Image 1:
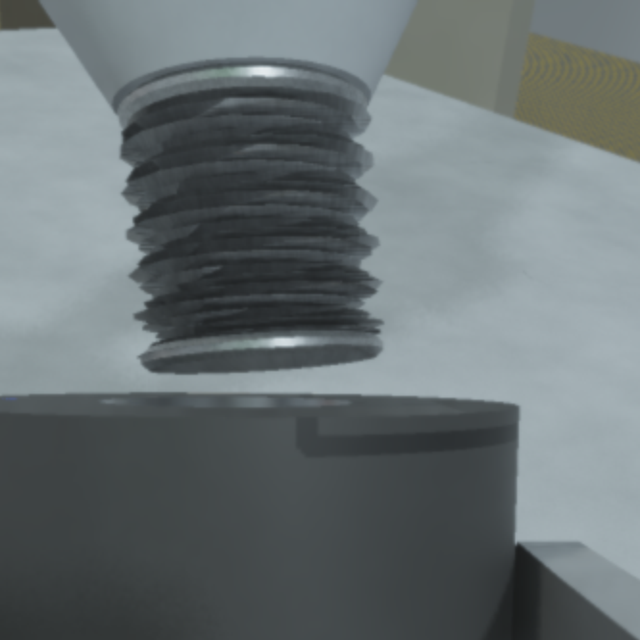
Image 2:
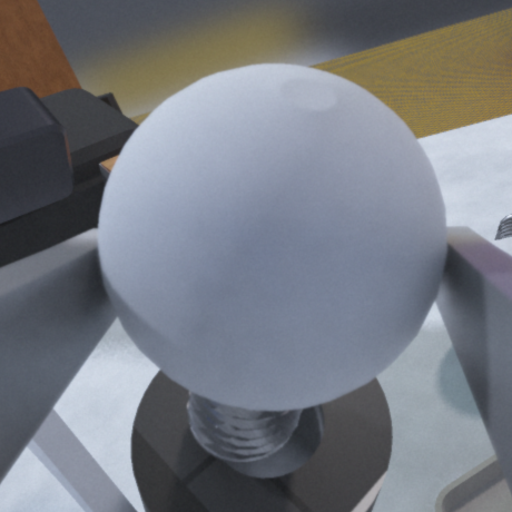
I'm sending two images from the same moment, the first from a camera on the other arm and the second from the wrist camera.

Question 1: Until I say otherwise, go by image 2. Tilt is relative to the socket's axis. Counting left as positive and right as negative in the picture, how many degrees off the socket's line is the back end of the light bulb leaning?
-6.0°
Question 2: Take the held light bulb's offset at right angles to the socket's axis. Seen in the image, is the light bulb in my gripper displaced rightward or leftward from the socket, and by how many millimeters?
Leftward, 5.8 mm
